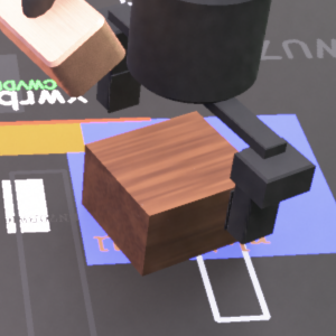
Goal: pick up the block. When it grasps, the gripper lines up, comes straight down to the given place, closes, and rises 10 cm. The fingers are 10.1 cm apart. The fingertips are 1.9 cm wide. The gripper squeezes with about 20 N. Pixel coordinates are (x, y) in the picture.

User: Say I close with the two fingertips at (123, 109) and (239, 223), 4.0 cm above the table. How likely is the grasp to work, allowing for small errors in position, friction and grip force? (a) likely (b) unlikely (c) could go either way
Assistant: c
